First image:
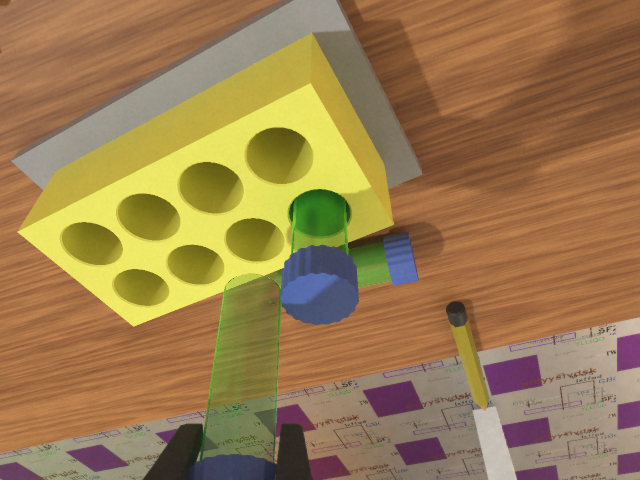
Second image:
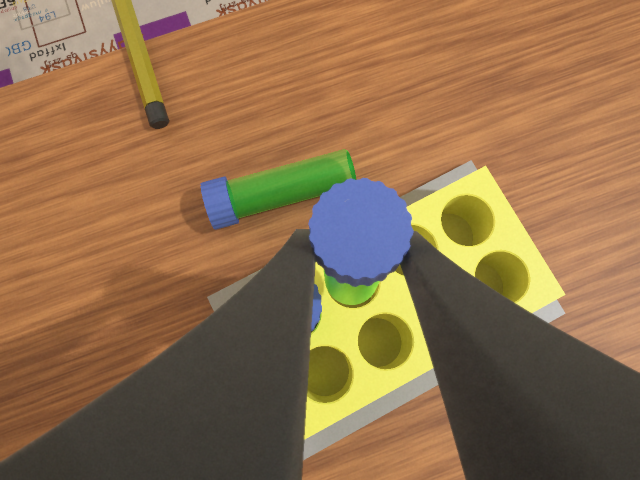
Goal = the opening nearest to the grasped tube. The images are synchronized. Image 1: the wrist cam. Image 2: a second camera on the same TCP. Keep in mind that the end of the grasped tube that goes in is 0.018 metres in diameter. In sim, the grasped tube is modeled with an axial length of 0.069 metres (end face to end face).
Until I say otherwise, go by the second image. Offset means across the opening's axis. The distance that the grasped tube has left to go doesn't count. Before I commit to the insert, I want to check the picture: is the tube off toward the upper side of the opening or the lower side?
It's off toward the lower side in the picture.
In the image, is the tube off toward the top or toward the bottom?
Bottom
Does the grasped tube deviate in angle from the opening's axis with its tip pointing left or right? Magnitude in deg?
Right, 1°
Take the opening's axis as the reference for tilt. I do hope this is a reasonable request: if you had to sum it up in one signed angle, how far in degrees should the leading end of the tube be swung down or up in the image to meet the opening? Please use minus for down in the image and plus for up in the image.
+2°
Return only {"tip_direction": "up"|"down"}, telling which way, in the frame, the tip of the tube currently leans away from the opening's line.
{"tip_direction": "down"}
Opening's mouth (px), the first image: x=255, y=241
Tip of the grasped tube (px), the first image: x=253, y=290
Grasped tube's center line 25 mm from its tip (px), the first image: x=246, y=358
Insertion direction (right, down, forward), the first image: [-0.01, -0.67, 0.74]
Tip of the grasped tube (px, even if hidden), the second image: x=351, y=278
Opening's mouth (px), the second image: x=352, y=280
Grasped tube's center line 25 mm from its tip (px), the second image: x=353, y=265
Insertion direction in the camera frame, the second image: [0.00, 0.20, 0.98]
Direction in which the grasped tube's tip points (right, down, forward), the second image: [0.02, 0.23, 0.97]
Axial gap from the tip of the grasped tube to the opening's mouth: 26 mm
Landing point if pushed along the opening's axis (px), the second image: x=347, y=287
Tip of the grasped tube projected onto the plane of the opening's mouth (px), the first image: x=259, y=236
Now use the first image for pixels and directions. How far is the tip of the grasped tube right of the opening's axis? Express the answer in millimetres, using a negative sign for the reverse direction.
1
